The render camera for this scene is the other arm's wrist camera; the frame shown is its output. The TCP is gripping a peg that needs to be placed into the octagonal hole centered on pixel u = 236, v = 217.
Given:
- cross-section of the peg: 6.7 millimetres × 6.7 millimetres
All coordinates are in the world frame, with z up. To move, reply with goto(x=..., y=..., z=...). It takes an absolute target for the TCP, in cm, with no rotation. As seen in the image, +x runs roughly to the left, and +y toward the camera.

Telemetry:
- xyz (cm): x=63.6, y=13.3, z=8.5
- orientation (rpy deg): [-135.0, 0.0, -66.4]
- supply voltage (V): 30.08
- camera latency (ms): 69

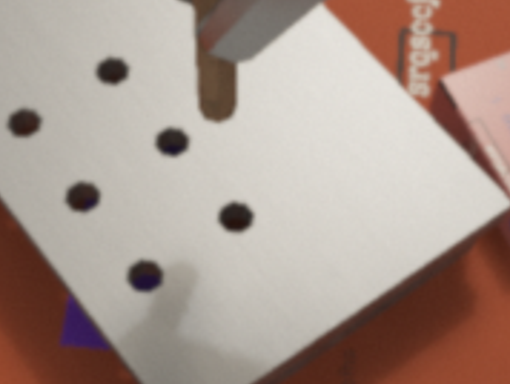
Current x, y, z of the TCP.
x=63.6, y=13.3, z=8.5
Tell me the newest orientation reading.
[-135.0, 0.0, -66.4]
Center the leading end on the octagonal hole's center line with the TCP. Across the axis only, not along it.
goto(x=63.3, y=14.1, z=8.5)
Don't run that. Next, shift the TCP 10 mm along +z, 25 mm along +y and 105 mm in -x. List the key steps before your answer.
Now at x=63.6, y=13.3, z=8.5
Move by x=-10.5, y=2.5, z=1.0
x: 63.6 - 10.5 = 53.1
y: 13.3 + 2.5 = 15.8
z: 8.5 + 1.0 = 9.5
=> goto(x=53.1, y=15.8, z=9.5)
